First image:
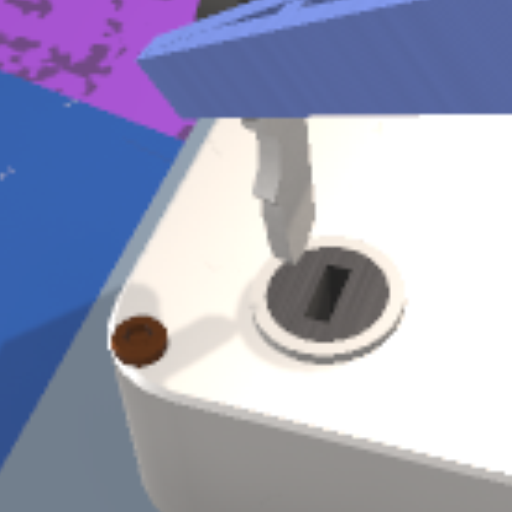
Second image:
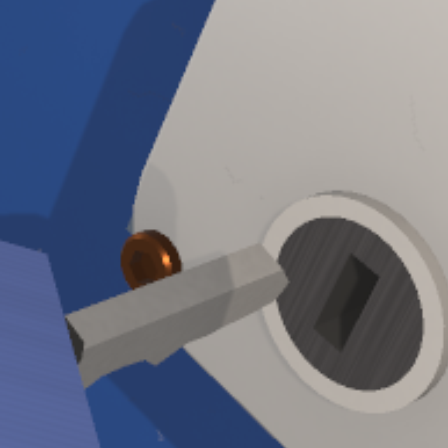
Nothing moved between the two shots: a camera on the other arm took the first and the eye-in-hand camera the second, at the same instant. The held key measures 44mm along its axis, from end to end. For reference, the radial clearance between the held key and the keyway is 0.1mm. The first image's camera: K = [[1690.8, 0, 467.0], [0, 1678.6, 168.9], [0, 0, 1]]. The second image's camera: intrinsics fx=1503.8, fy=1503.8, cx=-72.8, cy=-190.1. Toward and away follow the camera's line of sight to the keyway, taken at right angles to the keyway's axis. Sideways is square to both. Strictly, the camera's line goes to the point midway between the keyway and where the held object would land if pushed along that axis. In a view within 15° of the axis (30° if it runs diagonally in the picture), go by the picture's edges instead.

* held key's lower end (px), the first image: (289, 253)
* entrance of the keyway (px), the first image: (327, 293)
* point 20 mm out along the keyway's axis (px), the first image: (317, 170)
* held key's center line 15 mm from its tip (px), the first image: (278, 159)
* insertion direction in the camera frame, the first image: [-0.01, 0.69, 0.73]
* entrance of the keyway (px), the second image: (345, 302)
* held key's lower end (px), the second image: (270, 278)
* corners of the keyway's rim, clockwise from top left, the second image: (350, 252), (380, 277), (341, 353), (313, 327)
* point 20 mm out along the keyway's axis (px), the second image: (187, 372)
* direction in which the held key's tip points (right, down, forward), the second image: [0.75, -0.04, 0.66]
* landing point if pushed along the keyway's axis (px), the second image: (306, 263)
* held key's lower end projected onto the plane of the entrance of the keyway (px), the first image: (292, 282)
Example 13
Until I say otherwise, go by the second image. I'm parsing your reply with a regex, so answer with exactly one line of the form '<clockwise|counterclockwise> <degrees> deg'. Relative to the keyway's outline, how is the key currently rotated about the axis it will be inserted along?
clockwise 10 deg
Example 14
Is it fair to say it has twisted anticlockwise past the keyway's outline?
No
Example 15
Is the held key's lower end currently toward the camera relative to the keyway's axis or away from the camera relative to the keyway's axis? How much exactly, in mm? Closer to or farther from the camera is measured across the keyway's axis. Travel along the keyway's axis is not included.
1.9 mm away
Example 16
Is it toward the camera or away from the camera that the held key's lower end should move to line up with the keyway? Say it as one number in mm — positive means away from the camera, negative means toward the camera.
-1.9
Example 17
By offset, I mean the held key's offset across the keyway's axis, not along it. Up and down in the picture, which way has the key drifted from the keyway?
Up
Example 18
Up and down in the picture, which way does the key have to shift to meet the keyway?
Down
